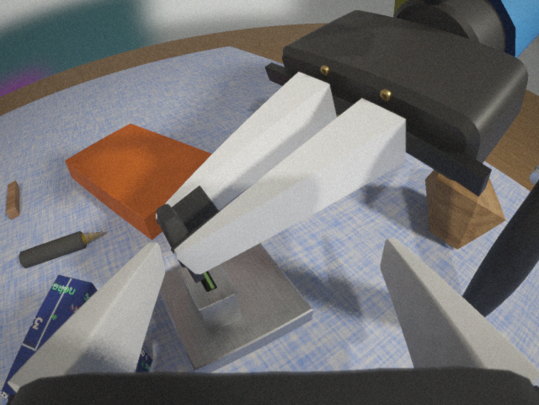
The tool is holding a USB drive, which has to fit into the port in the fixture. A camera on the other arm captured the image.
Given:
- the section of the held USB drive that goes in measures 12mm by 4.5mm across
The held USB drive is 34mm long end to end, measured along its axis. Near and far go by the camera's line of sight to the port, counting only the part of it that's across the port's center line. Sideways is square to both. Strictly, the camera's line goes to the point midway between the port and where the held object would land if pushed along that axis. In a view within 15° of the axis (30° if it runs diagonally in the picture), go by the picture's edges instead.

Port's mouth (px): [206, 279]
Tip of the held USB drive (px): [194, 271]
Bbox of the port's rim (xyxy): [195, 267, 217, 292]
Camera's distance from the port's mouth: 13.6 cm
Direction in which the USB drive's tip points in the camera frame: [0.13, 0.74, 0.65]
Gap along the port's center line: 7.7 mm
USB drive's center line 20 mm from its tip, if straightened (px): [185, 238]
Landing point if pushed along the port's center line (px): [198, 282]
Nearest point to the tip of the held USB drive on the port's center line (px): [203, 268]
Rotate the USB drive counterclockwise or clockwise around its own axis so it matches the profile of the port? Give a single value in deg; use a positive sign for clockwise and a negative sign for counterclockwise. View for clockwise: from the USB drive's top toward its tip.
3
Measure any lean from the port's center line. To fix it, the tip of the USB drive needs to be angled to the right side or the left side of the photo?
It needs to be angled to the left side.
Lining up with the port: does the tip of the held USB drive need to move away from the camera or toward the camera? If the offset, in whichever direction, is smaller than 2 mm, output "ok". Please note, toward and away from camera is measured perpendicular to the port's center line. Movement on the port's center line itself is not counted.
ok
